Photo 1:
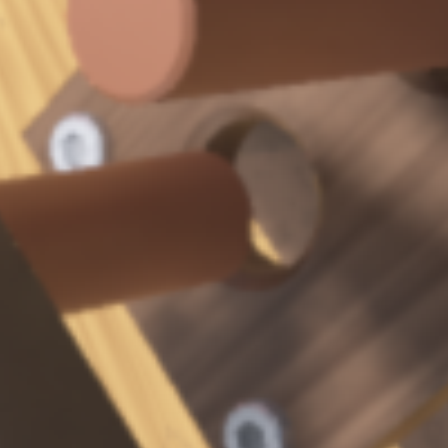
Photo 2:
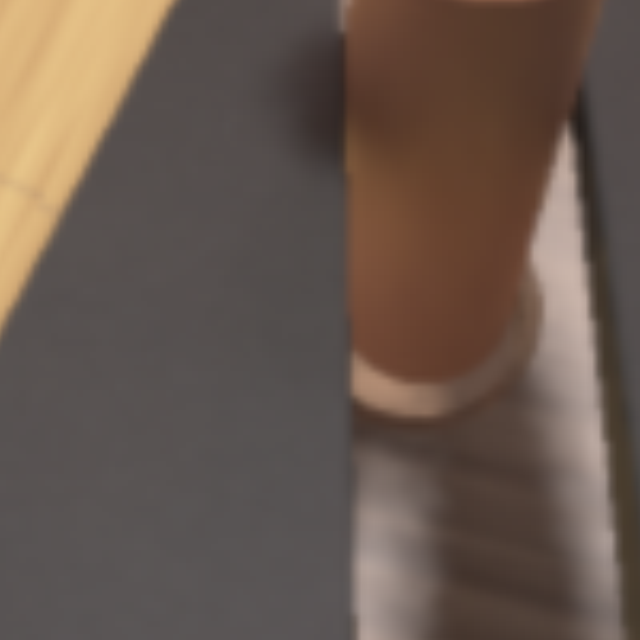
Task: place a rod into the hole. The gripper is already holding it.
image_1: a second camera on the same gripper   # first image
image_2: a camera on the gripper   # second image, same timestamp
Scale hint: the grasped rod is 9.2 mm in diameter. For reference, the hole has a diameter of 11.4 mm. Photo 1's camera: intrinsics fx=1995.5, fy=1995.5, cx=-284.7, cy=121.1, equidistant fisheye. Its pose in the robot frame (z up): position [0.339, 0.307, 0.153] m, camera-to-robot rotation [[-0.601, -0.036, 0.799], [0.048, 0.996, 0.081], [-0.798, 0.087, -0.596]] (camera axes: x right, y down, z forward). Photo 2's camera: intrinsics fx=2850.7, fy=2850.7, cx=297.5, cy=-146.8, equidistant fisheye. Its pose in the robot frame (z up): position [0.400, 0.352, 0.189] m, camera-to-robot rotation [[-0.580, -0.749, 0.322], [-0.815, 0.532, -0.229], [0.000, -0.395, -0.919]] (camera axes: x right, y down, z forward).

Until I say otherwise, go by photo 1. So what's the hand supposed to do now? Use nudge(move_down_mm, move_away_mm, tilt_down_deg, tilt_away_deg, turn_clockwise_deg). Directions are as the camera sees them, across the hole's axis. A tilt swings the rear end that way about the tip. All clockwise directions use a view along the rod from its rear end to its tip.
nudge(-0.7, 0.6, 0, 0, 0)
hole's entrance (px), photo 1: [245, 198]
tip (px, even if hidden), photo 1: [205, 216]
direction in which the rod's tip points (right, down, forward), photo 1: [0.80, -0.09, 0.60]
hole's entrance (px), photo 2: [418, 308]
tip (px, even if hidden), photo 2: [422, 300]
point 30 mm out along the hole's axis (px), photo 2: [446, 139]
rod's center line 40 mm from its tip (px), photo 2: [466, 39]
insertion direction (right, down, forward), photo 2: [0.00, 0.40, 0.92]
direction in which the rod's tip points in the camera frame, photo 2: [0.00, 0.40, 0.92]
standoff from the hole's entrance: 5.5 mm
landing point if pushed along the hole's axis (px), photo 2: [418, 325]
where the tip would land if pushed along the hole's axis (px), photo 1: [253, 206]
